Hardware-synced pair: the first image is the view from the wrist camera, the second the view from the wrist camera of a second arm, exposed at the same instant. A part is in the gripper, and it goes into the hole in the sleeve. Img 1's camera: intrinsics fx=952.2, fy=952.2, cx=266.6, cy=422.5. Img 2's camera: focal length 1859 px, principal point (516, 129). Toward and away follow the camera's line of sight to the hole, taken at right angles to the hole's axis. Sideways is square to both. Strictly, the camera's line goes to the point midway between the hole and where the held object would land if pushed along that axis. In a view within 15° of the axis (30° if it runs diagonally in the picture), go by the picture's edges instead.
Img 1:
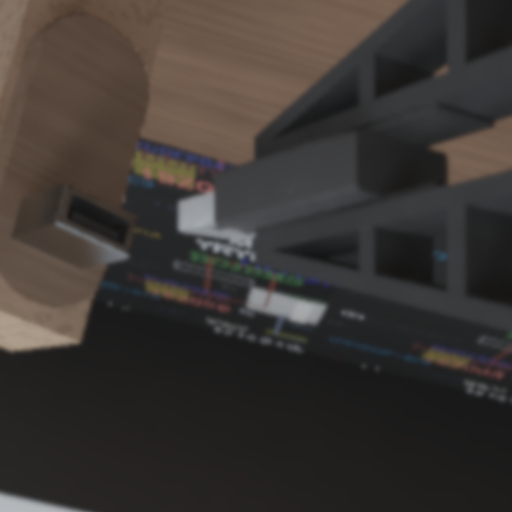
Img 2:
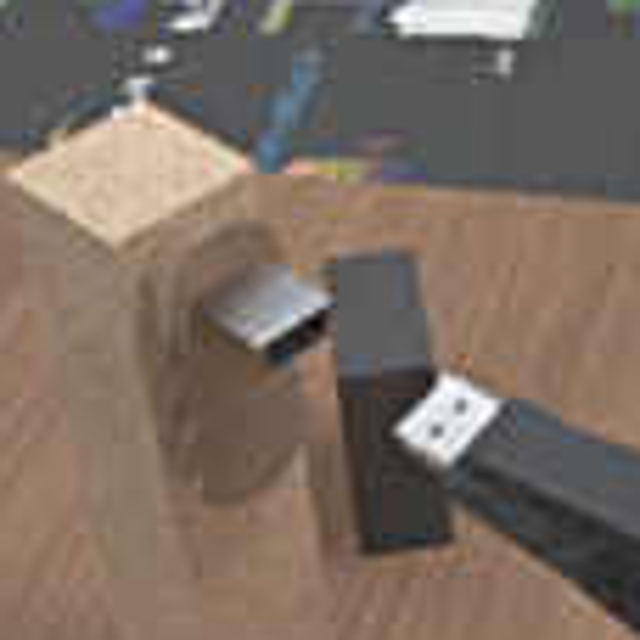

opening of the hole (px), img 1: (98, 220)
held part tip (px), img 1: (210, 221)
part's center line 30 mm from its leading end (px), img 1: (350, 185)
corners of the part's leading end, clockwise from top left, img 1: (178, 200), (241, 212), (241, 241), (178, 231)
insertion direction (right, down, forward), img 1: [-0.64, -0.01, 0.77]
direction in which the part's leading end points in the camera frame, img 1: [-0.64, -0.01, 0.77]
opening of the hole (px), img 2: (295, 340)
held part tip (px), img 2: (426, 410)
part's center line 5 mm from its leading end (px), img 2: (449, 425)
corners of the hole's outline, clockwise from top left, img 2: (264, 347), (322, 310), (326, 332), (268, 370)
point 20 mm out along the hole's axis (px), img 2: (379, 392)
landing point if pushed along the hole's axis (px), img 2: (283, 321)
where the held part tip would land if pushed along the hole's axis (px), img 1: (100, 250)
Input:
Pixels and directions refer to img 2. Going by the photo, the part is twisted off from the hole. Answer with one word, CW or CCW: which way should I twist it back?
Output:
CW
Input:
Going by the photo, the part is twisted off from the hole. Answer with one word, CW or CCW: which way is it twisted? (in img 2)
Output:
CCW
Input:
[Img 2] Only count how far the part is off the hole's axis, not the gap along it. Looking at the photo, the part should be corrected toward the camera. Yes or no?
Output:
No
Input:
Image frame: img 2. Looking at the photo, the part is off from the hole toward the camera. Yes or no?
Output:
Yes
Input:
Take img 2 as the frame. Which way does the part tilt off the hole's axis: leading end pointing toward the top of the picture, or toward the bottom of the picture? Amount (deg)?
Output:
0.0°
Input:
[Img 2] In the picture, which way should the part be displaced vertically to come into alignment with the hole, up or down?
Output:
Down
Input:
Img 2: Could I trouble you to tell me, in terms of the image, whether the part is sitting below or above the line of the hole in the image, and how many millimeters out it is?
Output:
Above, 1.5 mm
